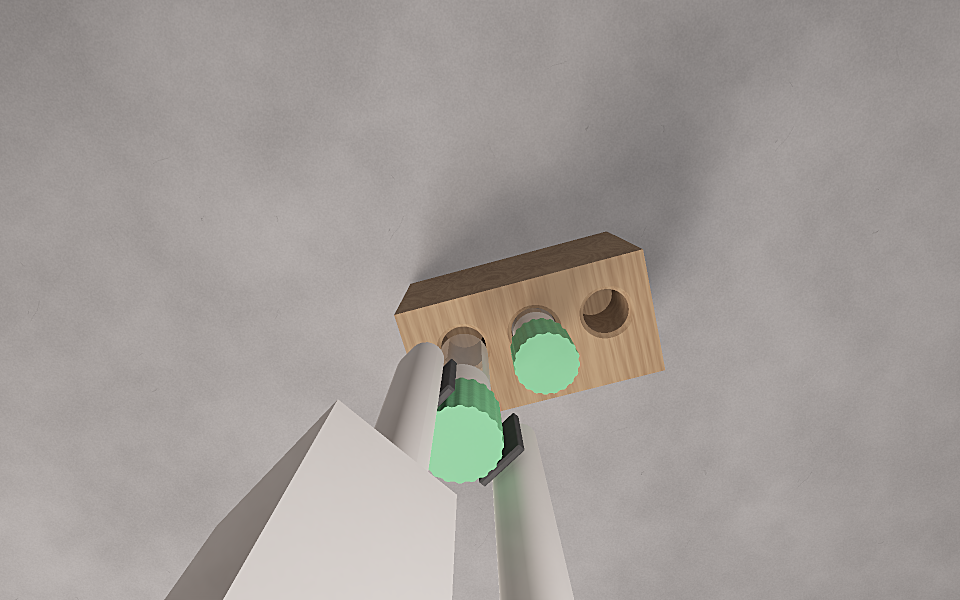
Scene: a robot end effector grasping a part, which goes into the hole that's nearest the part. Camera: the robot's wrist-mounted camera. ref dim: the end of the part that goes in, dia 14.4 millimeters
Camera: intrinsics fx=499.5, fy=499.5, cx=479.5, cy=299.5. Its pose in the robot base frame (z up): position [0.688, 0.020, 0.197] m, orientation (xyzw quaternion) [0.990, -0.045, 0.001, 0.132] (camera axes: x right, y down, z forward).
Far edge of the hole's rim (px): (462, 370)
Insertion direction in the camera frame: [-0.01, -0.26, 0.97]
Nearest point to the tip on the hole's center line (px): (462, 365)
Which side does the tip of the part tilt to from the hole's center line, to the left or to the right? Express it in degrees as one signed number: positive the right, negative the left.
0
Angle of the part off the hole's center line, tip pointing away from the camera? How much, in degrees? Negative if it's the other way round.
0
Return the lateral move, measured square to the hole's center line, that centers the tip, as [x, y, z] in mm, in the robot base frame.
[-0.7, -3.1, 0.0]
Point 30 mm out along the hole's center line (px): (461, 389)
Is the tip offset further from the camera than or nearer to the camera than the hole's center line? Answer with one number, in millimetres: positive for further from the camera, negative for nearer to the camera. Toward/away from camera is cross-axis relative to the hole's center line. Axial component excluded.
-3.2
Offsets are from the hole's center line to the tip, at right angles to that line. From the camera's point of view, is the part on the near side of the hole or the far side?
The near side.
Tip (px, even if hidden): (464, 355)
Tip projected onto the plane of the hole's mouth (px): (464, 340)
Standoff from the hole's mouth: 13.2 mm
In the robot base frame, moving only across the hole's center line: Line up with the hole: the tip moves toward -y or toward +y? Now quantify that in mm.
3.1 mm -y
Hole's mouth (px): (463, 349)
